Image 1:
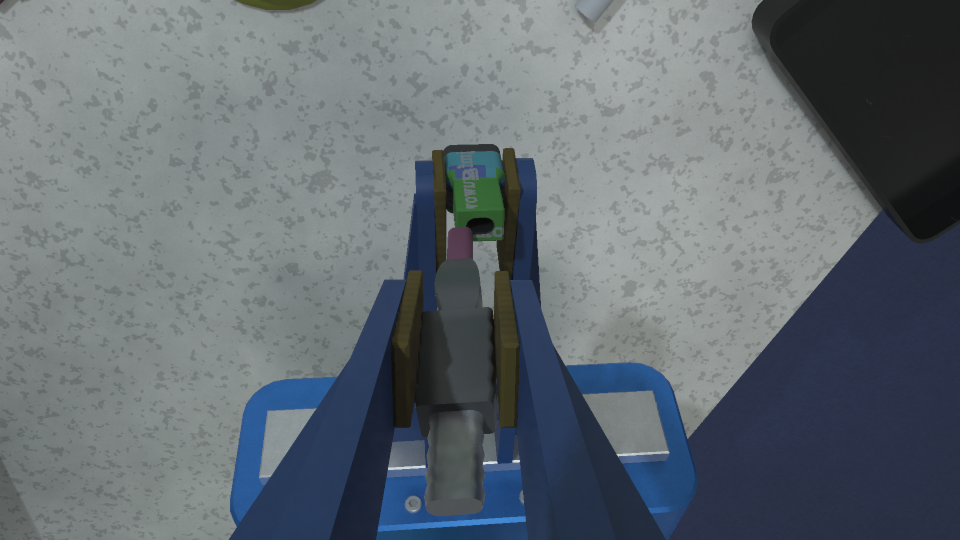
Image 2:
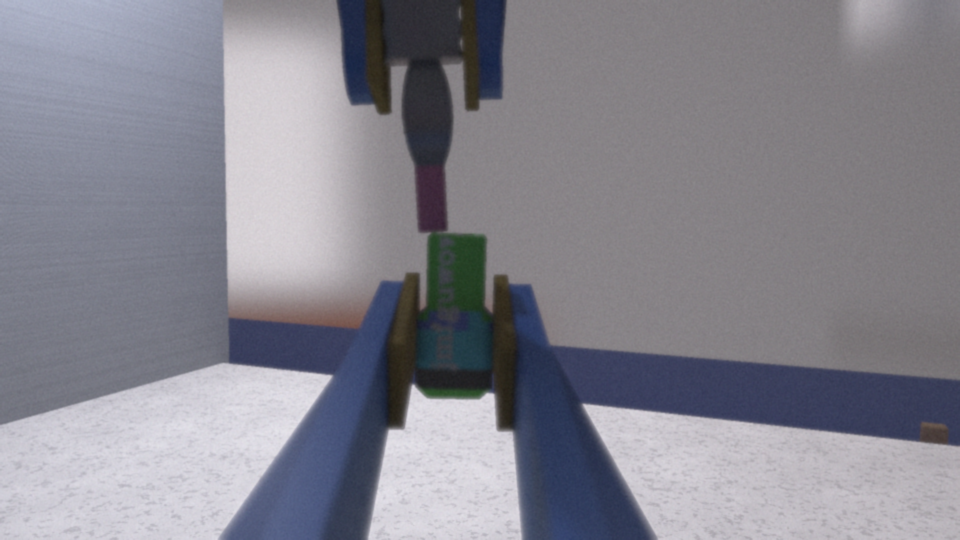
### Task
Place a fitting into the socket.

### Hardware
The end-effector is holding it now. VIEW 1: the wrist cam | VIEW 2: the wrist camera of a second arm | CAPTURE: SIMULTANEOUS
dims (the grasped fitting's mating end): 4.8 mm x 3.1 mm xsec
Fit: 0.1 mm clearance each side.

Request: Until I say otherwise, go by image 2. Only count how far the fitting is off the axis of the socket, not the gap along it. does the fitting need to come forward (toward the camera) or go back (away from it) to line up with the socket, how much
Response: back, 1.1 mm
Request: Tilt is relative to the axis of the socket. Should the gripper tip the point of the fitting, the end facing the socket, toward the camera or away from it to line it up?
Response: Toward the camera
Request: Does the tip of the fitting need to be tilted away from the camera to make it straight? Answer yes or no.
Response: no
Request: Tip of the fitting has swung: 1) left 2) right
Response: 2
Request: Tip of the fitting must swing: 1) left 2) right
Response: 1
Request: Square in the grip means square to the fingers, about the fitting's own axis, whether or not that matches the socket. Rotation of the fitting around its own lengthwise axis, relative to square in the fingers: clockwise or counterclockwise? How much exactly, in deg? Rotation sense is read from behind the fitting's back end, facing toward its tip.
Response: 6° counterclockwise
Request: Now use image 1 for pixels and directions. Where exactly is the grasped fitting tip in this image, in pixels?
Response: [460, 233]
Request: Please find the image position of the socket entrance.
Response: [480, 226]
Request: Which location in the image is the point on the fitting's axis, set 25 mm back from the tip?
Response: [458, 322]
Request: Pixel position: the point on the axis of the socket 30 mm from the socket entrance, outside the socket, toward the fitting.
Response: [495, 328]
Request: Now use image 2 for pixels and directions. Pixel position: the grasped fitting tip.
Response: [433, 231]
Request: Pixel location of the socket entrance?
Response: [457, 234]
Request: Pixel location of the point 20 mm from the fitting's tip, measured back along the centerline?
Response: [426, 102]
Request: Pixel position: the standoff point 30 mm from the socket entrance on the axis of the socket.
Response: [462, 41]
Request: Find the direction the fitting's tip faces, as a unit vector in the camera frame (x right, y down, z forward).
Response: [0.04, 0.99, 0.14]
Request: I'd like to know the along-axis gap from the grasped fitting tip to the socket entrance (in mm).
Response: 0.3
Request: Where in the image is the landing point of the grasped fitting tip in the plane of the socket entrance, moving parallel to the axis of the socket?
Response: [433, 233]
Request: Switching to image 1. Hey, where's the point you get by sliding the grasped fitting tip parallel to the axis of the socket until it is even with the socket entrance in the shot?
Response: [460, 232]
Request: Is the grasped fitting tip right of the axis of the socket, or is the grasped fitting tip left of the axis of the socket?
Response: left
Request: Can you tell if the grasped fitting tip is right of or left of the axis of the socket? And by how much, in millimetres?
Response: 3.9 mm left
